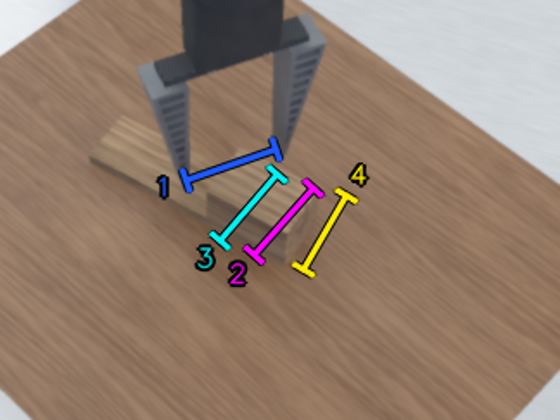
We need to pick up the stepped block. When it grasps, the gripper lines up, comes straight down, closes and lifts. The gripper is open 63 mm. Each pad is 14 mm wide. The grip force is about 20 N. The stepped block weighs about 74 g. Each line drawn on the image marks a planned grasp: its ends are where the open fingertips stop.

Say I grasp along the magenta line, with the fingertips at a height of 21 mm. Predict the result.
It's held firmly, and lifts cleanly.
